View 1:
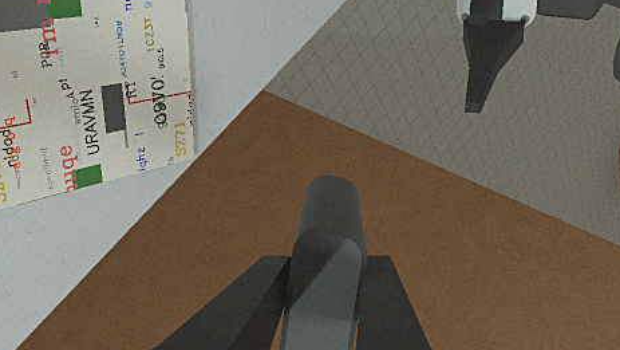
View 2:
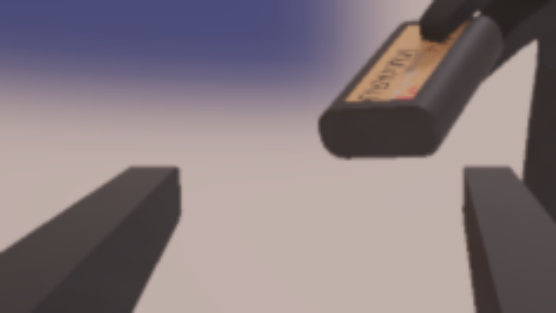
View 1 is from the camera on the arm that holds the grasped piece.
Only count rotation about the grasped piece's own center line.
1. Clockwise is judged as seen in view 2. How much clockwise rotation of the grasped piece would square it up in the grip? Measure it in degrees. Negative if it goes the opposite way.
9.4

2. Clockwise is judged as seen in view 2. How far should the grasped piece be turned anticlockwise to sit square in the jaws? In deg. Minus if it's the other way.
-9.4

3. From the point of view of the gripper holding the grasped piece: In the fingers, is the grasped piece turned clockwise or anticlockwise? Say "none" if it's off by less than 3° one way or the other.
clockwise
